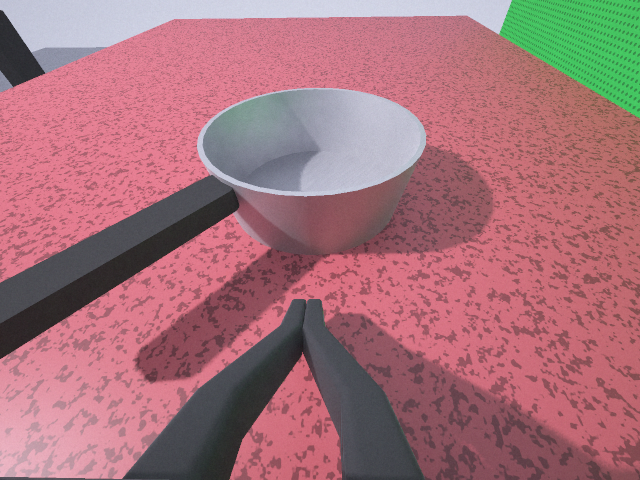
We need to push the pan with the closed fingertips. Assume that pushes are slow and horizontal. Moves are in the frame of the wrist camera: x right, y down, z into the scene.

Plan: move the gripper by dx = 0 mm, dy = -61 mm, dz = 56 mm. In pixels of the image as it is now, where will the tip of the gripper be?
[310, 206]

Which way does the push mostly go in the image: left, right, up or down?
up

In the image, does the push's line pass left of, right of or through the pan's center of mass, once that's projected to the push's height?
Through it

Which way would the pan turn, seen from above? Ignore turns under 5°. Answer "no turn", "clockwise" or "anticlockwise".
no turn
